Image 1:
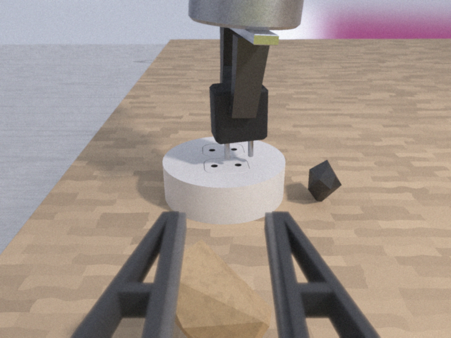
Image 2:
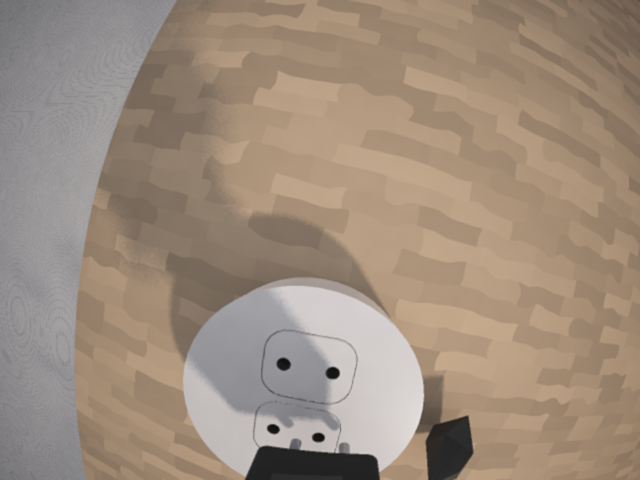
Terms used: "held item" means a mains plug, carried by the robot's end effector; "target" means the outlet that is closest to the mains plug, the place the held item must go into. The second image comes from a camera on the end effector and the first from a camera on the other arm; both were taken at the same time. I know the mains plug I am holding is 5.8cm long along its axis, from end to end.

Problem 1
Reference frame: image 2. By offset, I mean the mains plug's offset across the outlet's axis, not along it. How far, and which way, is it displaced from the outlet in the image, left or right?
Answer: 10.4 mm right

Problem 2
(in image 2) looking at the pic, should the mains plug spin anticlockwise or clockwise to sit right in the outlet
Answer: clockwise
